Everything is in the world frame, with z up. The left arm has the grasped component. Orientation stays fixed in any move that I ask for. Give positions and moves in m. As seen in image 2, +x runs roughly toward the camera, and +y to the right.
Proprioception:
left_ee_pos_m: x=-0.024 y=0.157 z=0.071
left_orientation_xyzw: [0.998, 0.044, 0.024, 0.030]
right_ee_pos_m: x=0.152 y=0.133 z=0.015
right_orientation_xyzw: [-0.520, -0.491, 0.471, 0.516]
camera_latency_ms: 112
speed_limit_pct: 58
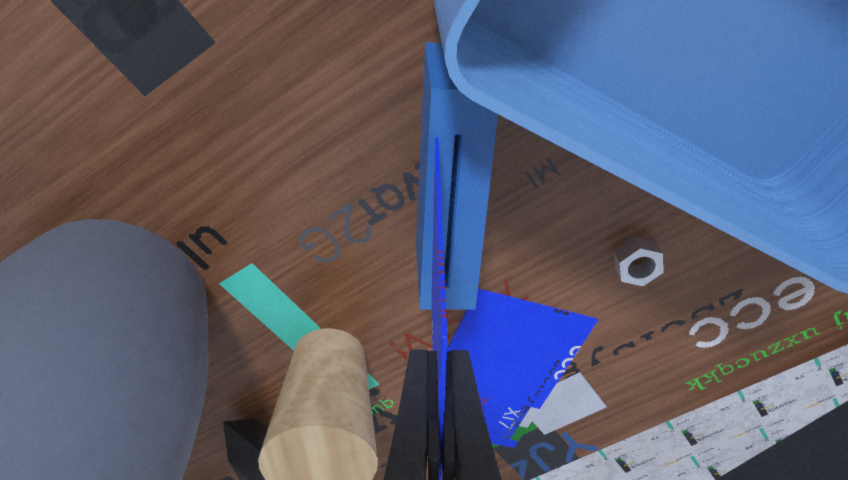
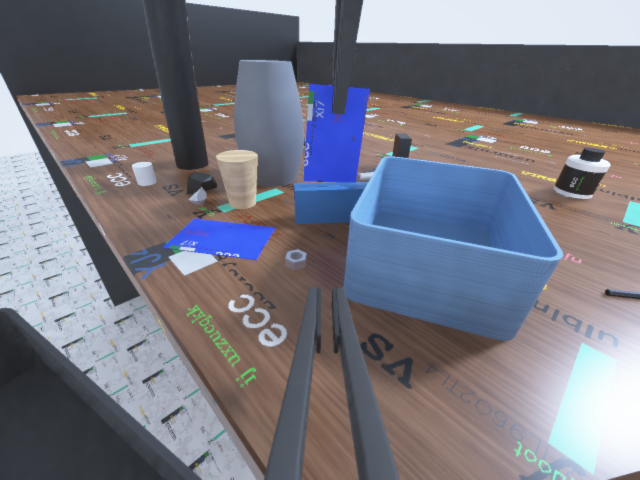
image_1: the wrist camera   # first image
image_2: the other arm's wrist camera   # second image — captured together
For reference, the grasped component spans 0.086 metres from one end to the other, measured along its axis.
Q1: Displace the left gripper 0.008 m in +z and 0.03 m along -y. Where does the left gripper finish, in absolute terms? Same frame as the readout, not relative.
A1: x=-0.024 y=0.127 z=0.079
